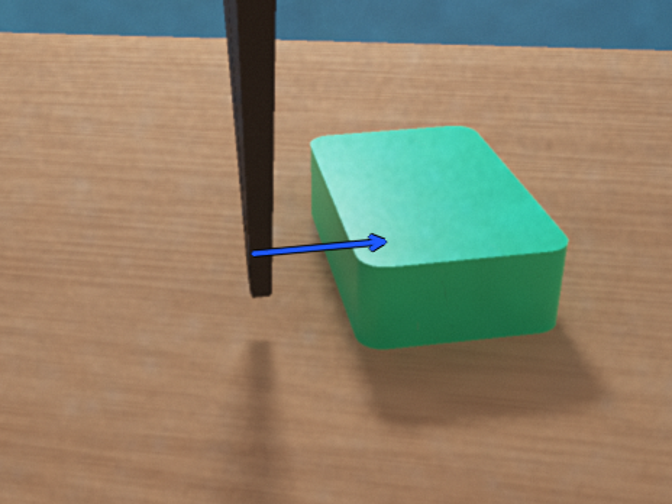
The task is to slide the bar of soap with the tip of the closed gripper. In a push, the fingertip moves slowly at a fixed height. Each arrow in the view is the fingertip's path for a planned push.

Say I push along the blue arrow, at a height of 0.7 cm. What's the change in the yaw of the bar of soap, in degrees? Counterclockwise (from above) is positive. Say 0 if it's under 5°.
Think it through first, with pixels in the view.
The push goes from (254, 253) to (383, 241).
In the view, it goes mostly right.
The center of mass is at (422, 223). Projected to the push's height, it's at (421, 239).
The push's line passes through the center of mass.
Pushing right, through the center of mass, slides it with almost no turn.
Answer: 0
